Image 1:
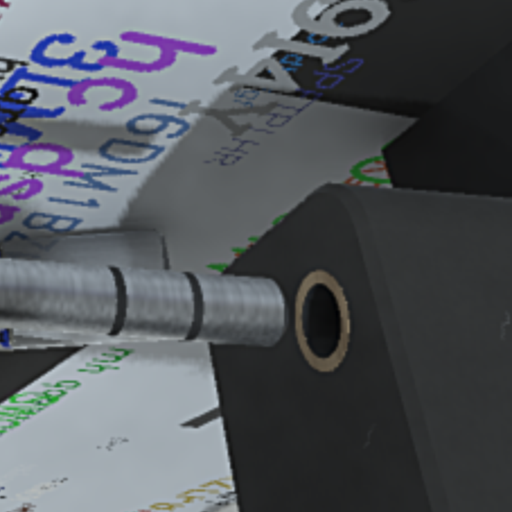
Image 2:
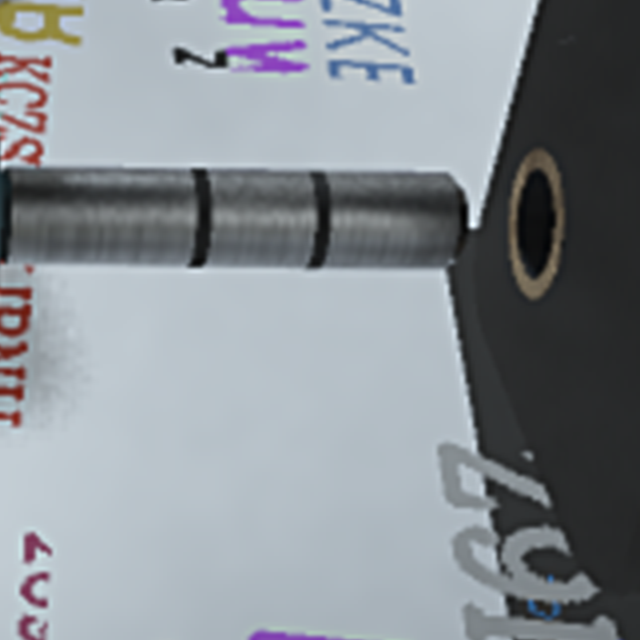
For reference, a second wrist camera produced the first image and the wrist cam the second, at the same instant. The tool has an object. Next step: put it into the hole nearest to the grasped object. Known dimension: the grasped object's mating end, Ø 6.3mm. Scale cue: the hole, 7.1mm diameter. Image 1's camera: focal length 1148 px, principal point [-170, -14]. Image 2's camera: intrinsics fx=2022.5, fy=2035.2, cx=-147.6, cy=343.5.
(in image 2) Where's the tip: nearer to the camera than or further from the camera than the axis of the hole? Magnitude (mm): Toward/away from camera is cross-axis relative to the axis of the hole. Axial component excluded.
Further, 0.6 mm
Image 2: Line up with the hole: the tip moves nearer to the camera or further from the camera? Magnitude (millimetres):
Nearer, 0.6 mm
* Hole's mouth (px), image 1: [321, 320]
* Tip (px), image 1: [276, 312]
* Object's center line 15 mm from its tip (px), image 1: [129, 302]
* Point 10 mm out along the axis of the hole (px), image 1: [224, 313]
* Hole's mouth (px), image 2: [535, 223]
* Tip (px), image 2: [457, 221]
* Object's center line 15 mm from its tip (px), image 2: [225, 218]
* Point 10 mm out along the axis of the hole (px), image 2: [380, 221]
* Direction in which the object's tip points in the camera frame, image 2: [1.00, 0.01, 0.03]
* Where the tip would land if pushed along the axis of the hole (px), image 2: [532, 222]
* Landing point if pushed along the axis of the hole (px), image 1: [323, 316]
